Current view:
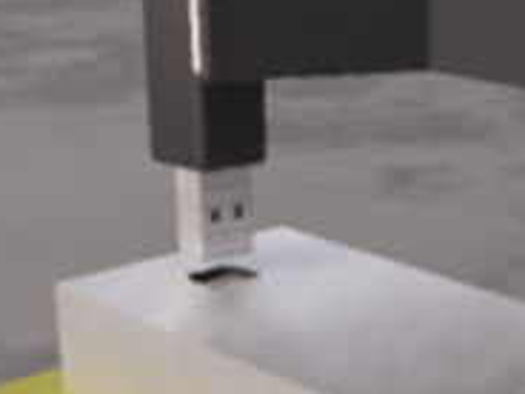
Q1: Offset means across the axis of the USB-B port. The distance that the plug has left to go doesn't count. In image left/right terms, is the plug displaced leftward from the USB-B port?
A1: Yes

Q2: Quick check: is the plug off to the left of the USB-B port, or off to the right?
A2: It's off to the left.

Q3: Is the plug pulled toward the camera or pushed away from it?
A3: pushed

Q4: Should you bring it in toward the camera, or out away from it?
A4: In toward the camera
